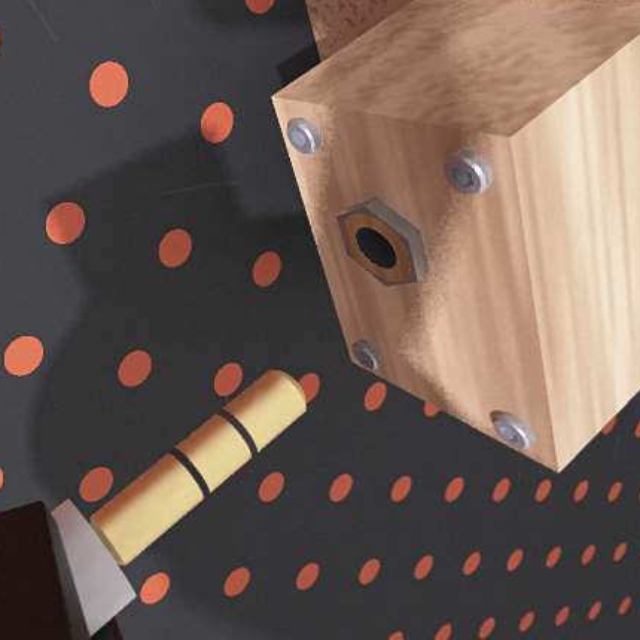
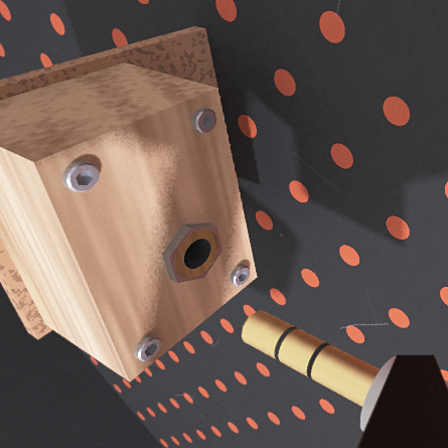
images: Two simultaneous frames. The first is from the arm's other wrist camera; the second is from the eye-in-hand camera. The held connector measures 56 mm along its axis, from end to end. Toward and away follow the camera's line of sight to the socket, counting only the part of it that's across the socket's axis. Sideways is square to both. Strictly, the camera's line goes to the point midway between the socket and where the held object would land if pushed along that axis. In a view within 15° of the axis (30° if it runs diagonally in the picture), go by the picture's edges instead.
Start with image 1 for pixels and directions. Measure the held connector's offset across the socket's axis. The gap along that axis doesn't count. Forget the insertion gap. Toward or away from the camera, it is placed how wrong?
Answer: Too much toward the camera
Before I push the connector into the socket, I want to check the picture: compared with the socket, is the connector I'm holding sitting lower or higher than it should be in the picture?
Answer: lower
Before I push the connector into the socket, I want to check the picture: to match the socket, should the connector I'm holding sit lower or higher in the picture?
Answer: higher
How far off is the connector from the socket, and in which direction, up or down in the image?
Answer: 6.9 mm down
